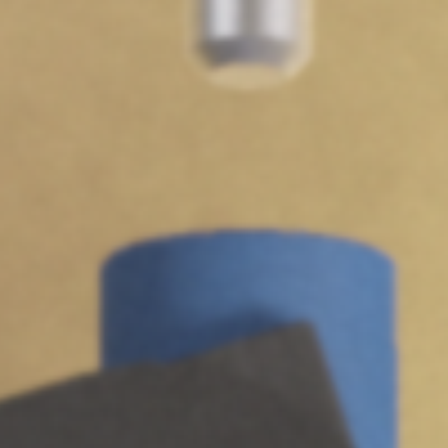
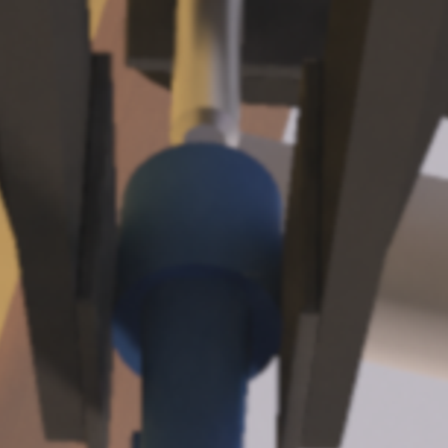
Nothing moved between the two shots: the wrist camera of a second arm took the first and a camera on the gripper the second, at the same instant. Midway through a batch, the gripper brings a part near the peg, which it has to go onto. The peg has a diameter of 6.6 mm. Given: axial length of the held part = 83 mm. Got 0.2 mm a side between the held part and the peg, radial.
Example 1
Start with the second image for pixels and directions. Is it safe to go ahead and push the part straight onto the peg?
Yes. It's lined up and straight, so guide it straight on.

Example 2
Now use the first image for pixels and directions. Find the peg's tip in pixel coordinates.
(247, 76)

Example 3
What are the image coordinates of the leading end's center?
(247, 263)

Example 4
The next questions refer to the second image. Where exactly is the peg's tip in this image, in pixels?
(204, 143)

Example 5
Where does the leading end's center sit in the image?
(201, 207)

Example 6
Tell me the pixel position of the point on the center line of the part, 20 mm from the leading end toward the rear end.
(195, 353)

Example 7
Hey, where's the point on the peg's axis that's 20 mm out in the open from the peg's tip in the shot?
(198, 278)

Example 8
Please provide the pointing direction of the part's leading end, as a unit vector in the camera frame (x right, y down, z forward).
[0.04, -0.77, 0.64]

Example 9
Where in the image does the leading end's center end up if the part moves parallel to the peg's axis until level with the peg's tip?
(204, 143)

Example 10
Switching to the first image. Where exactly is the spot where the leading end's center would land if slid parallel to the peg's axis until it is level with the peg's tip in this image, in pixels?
(247, 76)
